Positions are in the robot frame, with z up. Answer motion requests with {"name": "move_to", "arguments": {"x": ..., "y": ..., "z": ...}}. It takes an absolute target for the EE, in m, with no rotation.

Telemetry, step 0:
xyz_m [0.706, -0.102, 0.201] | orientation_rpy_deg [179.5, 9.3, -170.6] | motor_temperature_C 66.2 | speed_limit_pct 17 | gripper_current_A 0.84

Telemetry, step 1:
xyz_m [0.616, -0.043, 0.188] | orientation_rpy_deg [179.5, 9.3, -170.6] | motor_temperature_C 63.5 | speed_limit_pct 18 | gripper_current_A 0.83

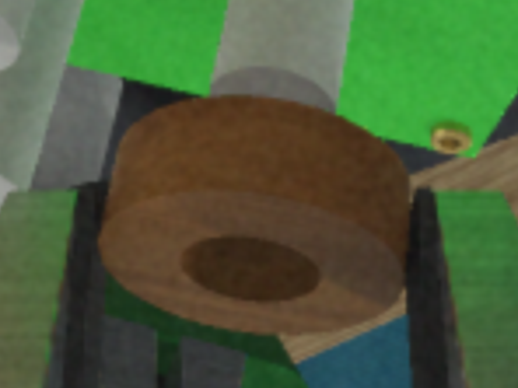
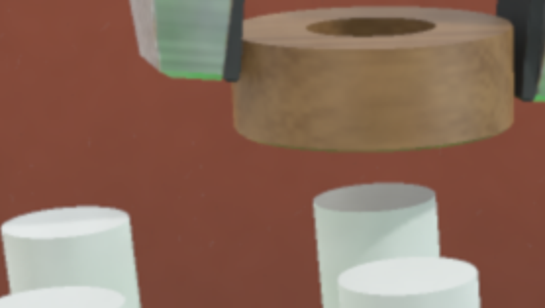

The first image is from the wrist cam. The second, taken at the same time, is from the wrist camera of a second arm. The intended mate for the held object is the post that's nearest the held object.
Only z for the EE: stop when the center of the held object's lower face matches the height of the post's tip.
{"name": "move_to", "arguments": {"x": 0.616, "y": -0.043, "z": 0.180}}
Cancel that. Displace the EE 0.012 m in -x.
{"name": "move_to", "arguments": {"x": 0.604, "y": -0.043, "z": 0.188}}
